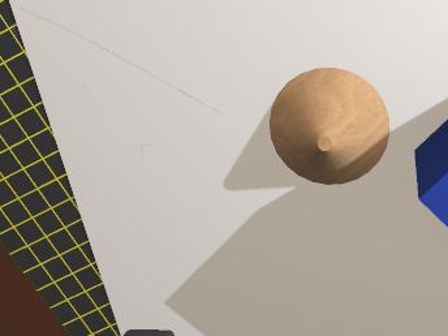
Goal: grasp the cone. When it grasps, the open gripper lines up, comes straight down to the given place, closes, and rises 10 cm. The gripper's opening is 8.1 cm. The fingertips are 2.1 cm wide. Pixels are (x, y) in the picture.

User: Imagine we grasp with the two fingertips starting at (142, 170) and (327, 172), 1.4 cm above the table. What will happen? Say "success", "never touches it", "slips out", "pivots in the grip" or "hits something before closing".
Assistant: hits something before closing
